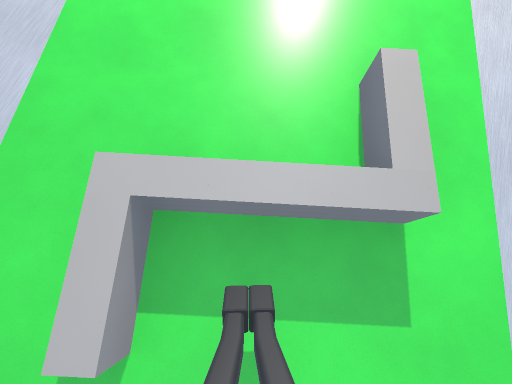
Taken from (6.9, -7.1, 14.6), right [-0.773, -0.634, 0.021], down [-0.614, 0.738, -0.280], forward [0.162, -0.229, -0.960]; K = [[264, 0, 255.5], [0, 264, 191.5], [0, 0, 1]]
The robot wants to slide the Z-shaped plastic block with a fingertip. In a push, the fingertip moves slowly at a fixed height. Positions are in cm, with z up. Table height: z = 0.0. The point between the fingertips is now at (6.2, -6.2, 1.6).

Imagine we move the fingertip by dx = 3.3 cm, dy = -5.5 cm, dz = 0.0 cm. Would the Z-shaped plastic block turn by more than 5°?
No.

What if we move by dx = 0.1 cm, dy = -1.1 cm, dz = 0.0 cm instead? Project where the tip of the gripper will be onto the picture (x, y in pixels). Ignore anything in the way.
(262, 274)
